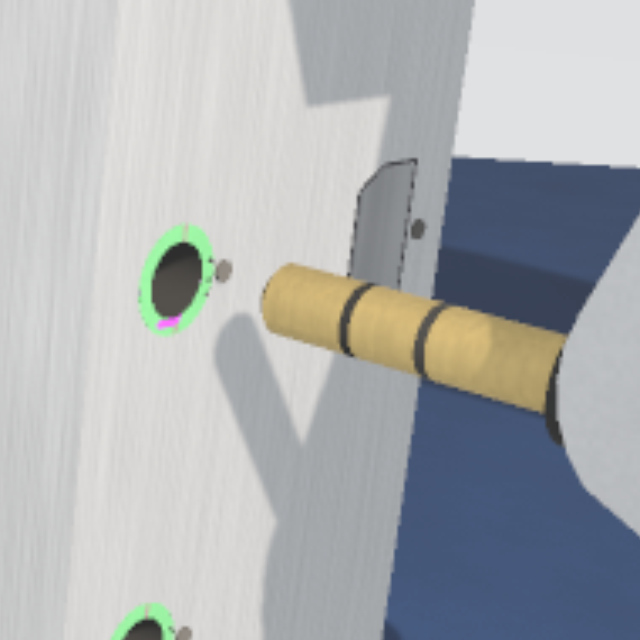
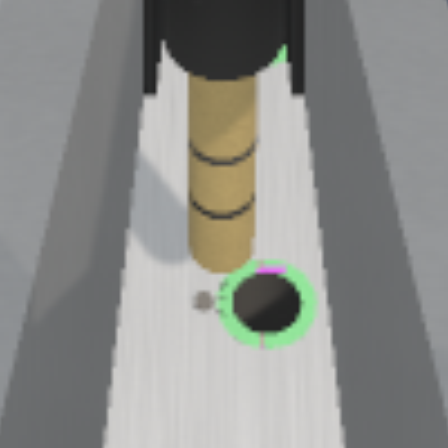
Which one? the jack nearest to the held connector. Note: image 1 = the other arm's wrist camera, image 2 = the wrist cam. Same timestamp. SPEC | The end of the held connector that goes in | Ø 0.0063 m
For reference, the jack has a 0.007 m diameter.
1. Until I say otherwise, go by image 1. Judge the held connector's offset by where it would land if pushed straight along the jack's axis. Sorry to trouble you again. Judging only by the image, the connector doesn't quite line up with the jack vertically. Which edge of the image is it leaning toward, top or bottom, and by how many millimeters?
Top, 1 mm
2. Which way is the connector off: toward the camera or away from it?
Away from the camera, 4 mm.
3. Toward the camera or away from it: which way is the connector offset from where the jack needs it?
Away
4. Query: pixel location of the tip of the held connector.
(276, 296)
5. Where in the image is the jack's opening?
(176, 280)
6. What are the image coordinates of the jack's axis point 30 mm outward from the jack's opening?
(466, 367)
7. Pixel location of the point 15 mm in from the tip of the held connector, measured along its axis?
(420, 336)
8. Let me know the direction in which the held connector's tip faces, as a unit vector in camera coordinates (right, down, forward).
[-0.70, -0.29, 0.66]
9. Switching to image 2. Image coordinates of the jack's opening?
(266, 302)
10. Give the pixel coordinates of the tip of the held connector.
(221, 251)
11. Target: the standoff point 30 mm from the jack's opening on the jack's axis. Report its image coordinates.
(271, 94)
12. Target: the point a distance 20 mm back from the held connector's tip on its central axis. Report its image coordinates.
(222, 112)
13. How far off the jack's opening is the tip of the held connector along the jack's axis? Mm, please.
8 mm
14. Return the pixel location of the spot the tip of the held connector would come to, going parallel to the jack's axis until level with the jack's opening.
(221, 300)
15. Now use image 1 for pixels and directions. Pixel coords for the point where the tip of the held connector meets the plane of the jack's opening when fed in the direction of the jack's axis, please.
(208, 276)
